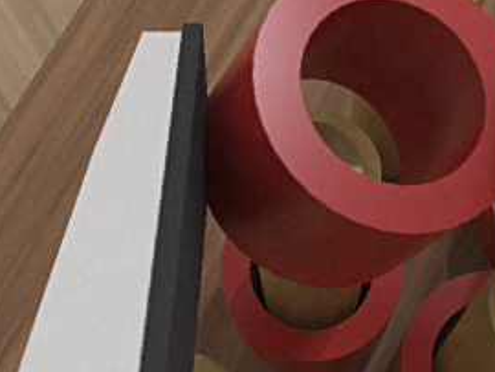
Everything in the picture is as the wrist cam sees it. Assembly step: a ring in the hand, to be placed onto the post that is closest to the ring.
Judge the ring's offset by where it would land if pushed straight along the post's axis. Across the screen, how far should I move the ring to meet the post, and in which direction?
1 mm to the left

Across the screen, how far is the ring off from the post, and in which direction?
1 mm to the right

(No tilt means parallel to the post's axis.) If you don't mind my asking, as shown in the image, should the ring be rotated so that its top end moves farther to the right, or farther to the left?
Its top end should move 19° farther to the left.

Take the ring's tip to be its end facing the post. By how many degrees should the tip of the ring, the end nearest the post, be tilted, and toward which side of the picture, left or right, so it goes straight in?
19° to the right

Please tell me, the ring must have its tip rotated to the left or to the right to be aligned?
To the right.

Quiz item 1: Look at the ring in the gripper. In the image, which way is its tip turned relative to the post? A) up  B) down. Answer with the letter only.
B

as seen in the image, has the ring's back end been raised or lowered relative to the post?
it's been raised.

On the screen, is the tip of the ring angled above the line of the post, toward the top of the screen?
No
